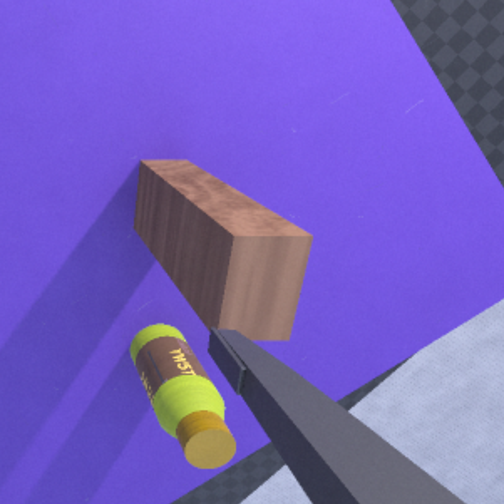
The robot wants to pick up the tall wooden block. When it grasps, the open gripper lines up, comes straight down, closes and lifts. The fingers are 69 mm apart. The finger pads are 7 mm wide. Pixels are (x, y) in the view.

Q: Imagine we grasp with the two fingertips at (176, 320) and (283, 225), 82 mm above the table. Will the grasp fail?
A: Yes.
